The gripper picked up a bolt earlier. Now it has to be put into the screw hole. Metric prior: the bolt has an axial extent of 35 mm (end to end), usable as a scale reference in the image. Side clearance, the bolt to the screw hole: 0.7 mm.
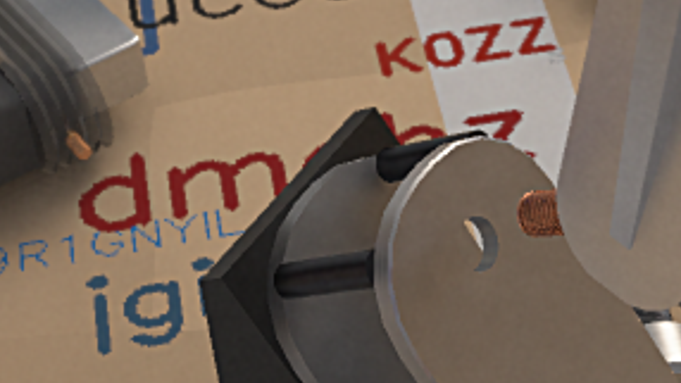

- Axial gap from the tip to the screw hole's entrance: 11.2 mm
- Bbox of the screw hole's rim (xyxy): [458, 215, 498, 271]
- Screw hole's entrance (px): (478, 243)

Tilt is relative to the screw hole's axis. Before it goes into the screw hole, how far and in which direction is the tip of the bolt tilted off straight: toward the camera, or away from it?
11° away from the camera

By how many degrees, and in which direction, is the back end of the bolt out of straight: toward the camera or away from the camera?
11°, toward the camera
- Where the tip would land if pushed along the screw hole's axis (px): (472, 223)
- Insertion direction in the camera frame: [-0.76, 0.15, 0.63]

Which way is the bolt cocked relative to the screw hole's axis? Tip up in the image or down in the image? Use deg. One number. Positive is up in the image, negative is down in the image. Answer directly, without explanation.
3
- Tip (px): (534, 214)
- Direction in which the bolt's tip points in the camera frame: [-0.63, 0.09, 0.77]

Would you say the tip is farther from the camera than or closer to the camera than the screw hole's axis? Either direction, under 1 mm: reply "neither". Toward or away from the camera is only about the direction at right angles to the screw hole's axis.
neither
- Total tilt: 11°
